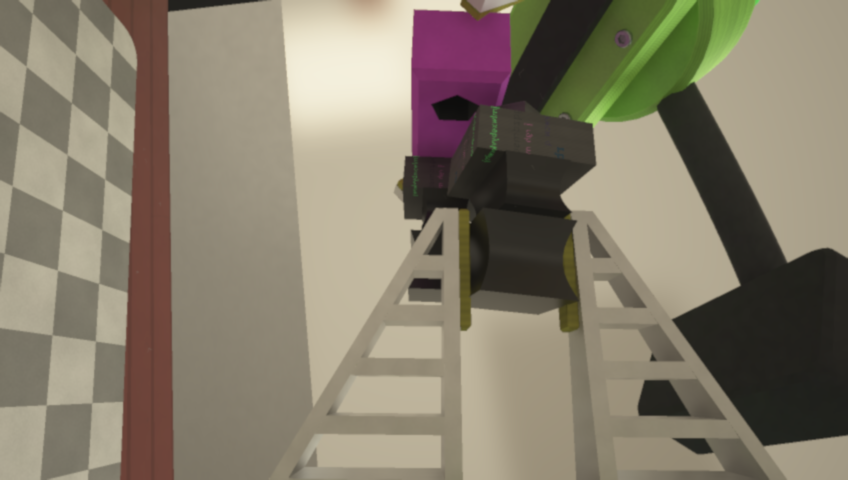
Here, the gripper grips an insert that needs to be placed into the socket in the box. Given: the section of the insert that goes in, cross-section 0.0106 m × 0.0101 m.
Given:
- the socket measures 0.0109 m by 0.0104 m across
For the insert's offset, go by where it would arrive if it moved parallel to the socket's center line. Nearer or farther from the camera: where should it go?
nearer

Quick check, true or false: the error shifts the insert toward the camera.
False

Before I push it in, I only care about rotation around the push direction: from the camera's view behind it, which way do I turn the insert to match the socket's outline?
Counterclockwise

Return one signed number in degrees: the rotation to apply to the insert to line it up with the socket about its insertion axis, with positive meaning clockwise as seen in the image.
-9

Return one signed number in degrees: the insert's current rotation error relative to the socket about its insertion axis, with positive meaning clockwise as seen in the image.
9

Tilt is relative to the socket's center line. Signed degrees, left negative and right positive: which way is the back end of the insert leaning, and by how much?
-2°

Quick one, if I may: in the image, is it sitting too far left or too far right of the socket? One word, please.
right

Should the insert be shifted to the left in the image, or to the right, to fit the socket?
It should be shifted to the left.

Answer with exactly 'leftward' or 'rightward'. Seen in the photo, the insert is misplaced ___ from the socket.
rightward
